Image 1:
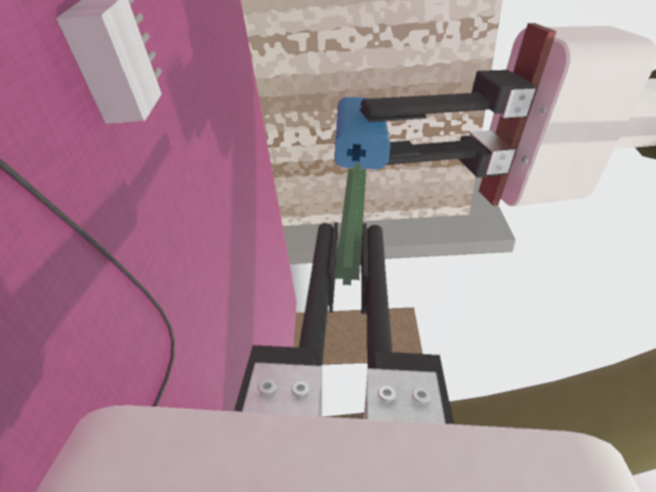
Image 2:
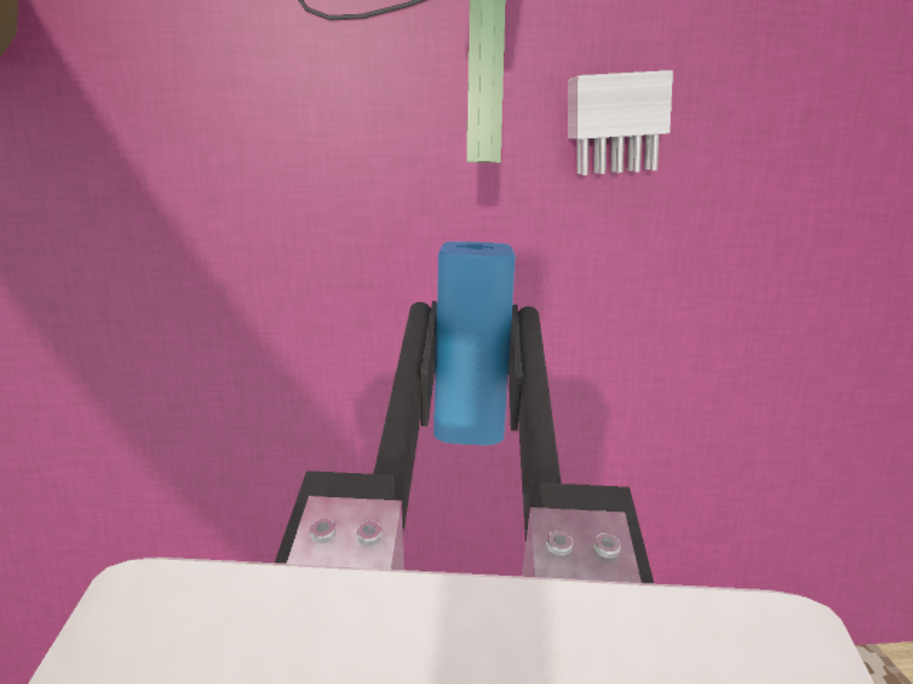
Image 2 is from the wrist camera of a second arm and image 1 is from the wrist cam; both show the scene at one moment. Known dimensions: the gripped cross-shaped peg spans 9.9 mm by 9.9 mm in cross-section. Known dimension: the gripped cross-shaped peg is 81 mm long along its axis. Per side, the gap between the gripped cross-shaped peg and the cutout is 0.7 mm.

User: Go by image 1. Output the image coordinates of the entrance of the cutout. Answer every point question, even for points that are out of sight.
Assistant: (356, 152)
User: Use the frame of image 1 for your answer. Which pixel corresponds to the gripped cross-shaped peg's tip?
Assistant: (357, 171)
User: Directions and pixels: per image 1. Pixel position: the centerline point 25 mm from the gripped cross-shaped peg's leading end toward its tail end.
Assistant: (354, 197)
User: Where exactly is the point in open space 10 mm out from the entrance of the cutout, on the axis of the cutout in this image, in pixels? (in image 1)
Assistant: (356, 160)
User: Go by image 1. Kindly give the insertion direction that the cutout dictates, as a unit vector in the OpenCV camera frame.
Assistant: [0.04, -0.62, 0.78]
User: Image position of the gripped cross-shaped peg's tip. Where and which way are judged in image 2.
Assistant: (483, 162)
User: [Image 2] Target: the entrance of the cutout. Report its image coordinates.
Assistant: (475, 246)
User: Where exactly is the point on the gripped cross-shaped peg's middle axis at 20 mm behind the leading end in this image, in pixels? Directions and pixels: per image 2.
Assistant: (485, 90)
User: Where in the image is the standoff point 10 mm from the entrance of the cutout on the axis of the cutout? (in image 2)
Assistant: (476, 213)
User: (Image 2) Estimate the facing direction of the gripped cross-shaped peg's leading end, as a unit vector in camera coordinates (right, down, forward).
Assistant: [-0.01, 0.97, 0.23]
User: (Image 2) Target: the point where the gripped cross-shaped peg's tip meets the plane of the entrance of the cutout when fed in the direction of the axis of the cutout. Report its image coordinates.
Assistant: (479, 246)
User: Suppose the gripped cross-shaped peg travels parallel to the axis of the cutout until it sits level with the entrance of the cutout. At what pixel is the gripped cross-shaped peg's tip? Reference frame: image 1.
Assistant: (356, 150)
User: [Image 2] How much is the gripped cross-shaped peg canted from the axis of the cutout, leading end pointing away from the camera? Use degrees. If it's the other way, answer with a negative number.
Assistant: -3.2
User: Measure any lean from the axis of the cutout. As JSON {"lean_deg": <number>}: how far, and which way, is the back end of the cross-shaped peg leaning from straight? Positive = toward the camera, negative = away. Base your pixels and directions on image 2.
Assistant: {"lean_deg": -3.2}
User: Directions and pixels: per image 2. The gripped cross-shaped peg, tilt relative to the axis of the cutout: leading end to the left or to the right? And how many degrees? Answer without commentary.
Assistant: right, 1.3 deg
